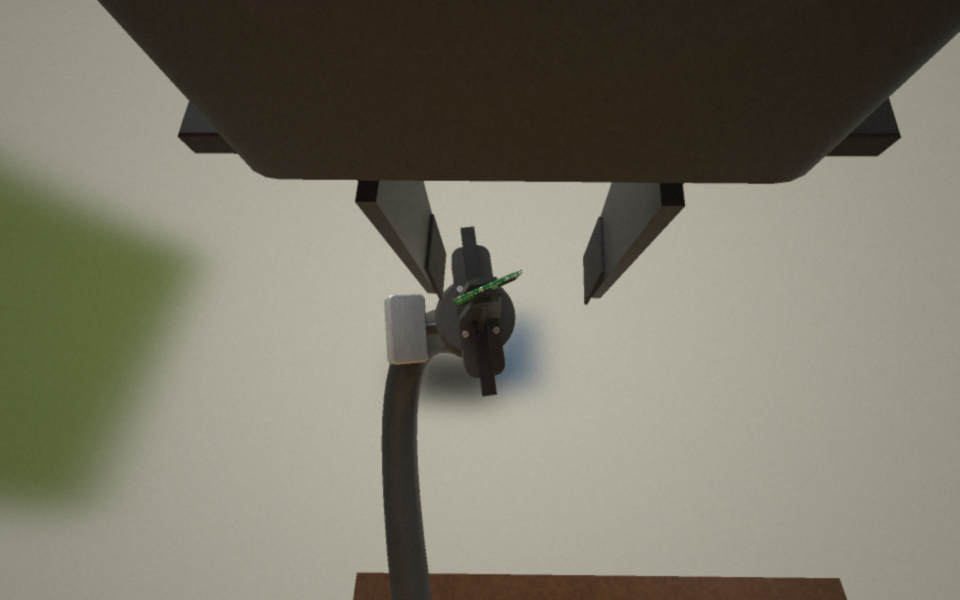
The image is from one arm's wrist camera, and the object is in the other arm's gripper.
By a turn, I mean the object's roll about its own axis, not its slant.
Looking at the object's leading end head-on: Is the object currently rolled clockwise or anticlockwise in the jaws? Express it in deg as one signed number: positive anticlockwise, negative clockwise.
+16

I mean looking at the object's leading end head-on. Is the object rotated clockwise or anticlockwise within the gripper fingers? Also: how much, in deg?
16° anticlockwise

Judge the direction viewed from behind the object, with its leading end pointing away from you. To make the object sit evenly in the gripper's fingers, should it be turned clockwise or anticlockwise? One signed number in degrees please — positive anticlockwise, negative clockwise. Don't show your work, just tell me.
+16

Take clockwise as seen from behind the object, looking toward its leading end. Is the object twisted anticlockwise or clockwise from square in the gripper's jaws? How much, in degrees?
16° clockwise

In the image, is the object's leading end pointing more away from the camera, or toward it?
toward
